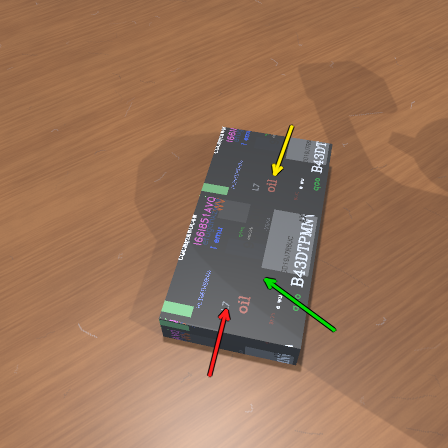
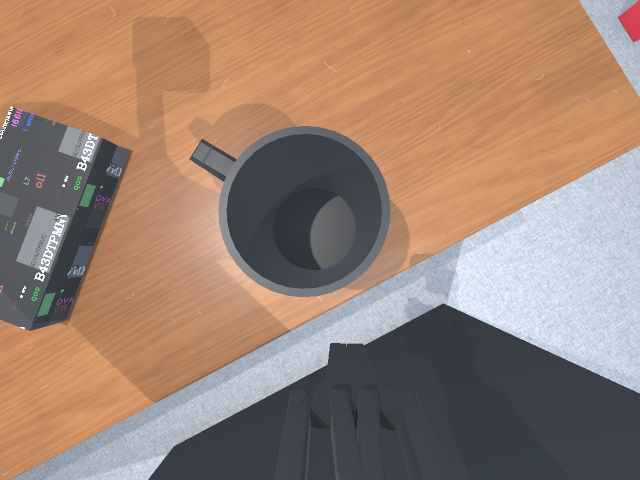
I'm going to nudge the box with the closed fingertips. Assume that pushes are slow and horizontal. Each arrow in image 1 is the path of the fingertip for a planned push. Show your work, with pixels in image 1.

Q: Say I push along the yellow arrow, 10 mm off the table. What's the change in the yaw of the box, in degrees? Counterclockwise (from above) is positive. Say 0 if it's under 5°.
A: Center of mass: [255, 232]
Path: [291, 126] to [274, 173]
Looking along the push, its line passes 1 mm right of the center of mass.
That leaves almost no lever to turn it.
Answer: 0
